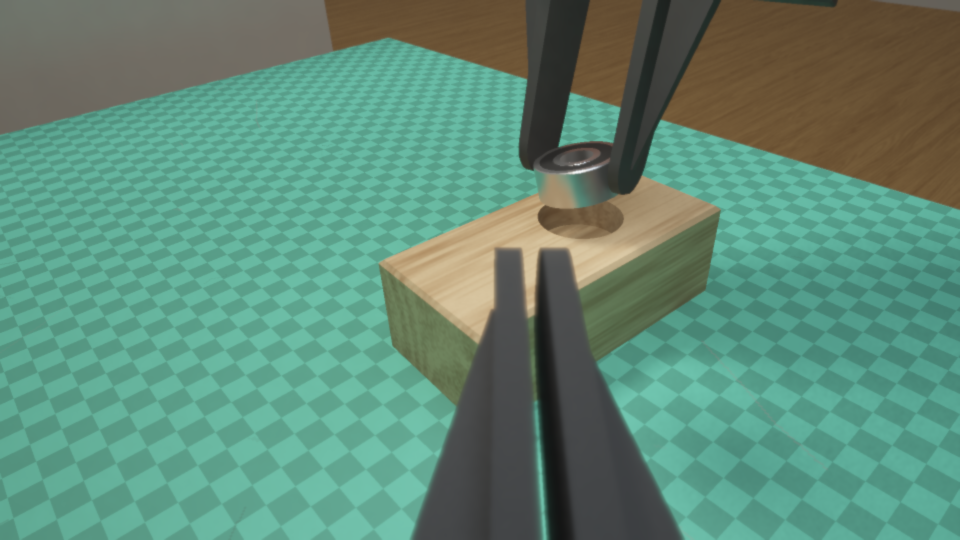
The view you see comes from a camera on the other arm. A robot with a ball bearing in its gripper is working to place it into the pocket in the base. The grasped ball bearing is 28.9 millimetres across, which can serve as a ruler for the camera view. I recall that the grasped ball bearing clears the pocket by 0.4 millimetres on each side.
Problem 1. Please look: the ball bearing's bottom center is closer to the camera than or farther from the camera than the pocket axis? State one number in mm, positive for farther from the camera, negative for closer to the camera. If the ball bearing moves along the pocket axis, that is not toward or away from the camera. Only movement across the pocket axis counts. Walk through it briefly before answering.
Bottom at [581, 190], pocket at [580, 216]
Gap along the axis ≈ 10.9 mm
Pushed straight in, it lands at [580, 218]
Its miss has a component of 1.9 px closer to the camera
Scale that way ≈ 1.45 px/mm
Offset = 1.9 / 1.45 = 1.3 mm
Answer: -1.3
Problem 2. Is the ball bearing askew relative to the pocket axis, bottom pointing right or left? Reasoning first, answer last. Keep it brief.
Bottom at [581, 190]
10 mm back along its center line: [577, 161]
If it were straight, that would be at [583, 162]
The difference has a component of 5.8 px left
At about 3.1 px/mm, that's 5.8 / 3.1 = 1.9 mm
Its top leans asin(1.9 / 10) = 11° that way, so its bottom points right
Answer: right
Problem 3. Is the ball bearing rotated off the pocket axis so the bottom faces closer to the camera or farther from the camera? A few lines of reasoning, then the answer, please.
Bottom at [581, 190]
10 mm back along its center line: [577, 161]
If it were straight, that would be at [583, 162]
The difference has a component of 1.2 px farther from the camera
At about 1.31 px/mm, that's 1.2 / 1.31 = 0.9 mm
Its top leans asin(0.9 / 10) = 5° that way, so its bottom points closer to the camera
Answer: closer
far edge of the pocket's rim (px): [581, 196]
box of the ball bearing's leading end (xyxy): [539, 173, 625, 208]
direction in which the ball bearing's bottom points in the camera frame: [0.21, 0.86, 0.46]
